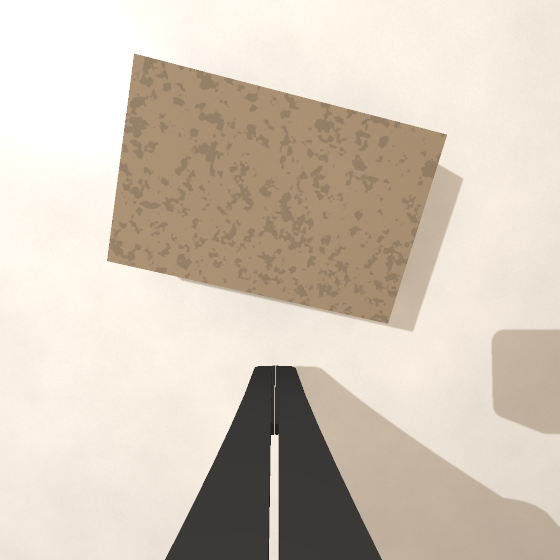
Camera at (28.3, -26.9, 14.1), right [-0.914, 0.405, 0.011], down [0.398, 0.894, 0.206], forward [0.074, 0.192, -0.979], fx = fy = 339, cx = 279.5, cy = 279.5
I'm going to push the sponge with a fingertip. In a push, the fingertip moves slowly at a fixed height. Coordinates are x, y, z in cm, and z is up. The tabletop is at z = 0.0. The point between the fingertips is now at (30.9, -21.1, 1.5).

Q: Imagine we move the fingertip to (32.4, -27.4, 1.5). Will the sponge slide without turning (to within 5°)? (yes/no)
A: no
